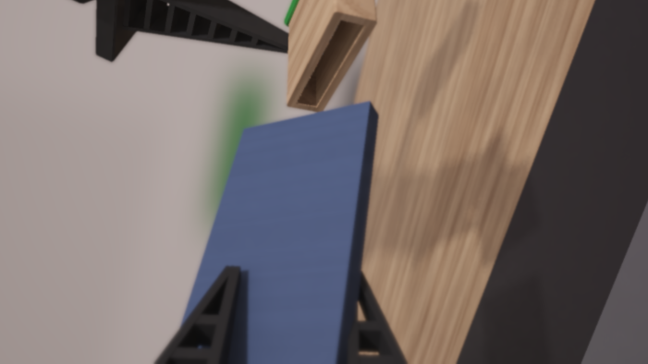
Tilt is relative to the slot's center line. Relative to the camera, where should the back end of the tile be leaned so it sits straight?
Away from the camera

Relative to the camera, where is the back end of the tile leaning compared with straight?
Toward the camera

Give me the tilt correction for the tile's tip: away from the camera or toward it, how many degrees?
Toward the camera, 7°

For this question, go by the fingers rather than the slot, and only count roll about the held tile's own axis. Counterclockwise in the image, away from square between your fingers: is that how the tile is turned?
Yes

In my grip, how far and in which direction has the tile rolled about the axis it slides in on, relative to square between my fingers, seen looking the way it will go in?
28° counterclockwise

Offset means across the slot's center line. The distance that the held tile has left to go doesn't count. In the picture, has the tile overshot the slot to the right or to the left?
It has overshot to the left.

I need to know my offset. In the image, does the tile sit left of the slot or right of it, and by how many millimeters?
Left of it, 4.3 mm

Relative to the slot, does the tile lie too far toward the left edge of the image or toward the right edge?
It lies too far toward the left edge.

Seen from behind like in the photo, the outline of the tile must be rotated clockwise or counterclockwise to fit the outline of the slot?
counterclockwise

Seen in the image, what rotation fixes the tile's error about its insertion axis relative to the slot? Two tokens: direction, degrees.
anticlockwise 43

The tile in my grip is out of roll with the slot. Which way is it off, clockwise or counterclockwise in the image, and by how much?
Clockwise, by 43°.

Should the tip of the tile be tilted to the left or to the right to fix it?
The tip should be tilted to the left.

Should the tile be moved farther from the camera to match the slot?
No

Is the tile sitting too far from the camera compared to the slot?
Yes
